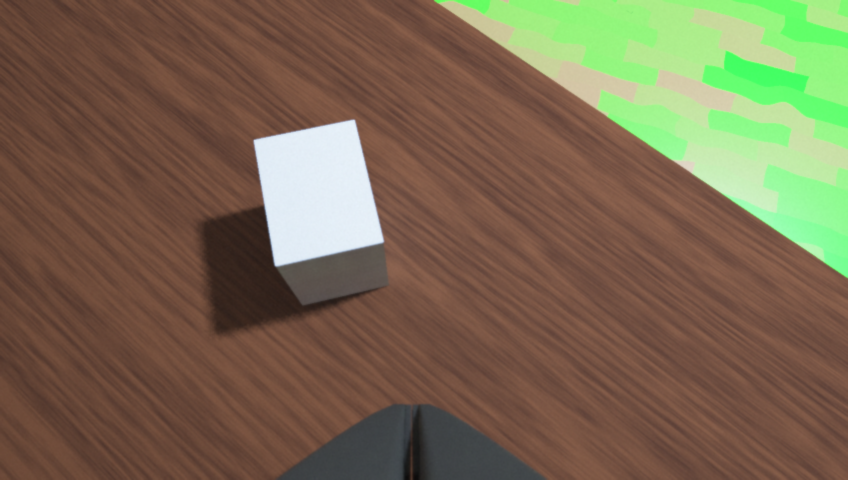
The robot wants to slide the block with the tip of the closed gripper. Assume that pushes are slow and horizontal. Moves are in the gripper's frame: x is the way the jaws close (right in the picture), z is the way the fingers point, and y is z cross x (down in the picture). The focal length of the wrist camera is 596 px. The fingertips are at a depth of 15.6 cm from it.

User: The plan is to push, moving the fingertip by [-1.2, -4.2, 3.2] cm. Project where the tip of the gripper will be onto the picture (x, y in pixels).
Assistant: [370, 224]

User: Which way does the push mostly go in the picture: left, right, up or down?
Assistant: up

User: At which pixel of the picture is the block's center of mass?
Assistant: [326, 218]

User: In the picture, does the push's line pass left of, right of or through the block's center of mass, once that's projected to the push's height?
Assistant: Right of it

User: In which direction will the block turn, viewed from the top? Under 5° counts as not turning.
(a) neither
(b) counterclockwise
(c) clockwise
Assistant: b

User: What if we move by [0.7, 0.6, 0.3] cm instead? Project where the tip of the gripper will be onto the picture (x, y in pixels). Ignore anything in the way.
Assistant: [439, 425]
